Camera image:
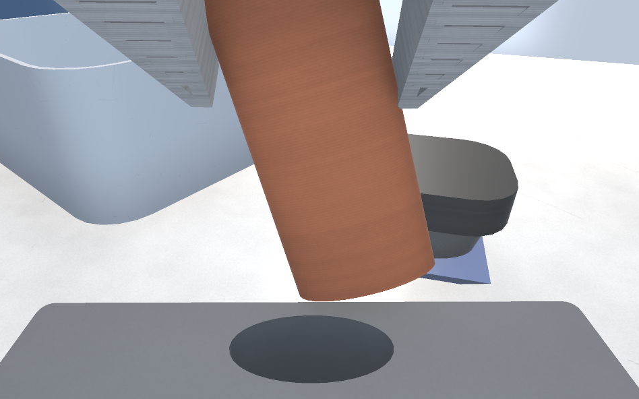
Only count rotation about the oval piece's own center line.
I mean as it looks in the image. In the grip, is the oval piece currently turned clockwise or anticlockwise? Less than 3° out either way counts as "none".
none
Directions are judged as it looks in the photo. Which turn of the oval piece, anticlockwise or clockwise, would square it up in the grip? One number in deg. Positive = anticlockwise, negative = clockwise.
2
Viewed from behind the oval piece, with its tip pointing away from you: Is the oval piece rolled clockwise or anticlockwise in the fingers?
clockwise
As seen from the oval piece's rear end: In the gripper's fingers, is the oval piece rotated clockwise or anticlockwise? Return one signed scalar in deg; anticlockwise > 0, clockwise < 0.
-2
